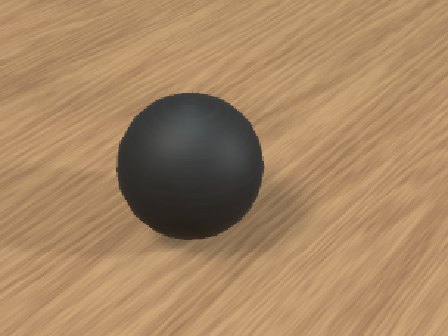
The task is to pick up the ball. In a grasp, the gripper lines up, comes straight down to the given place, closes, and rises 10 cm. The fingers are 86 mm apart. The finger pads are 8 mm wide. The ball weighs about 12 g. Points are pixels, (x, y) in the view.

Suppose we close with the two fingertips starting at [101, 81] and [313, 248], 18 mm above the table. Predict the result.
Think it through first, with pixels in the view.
Way in: clear.
The fingers overlap it by 16 mm from their tips.
Width at the pads: 33 mm
Once gripped, the pads press on it about 10° from head-on.
Weight: about 12 g
Center of mass: [190, 166], 3 mm horizontally from the middle of where it's gripped
The pads can hold that.
Answer: It's held firmly, and lifts cleanly.
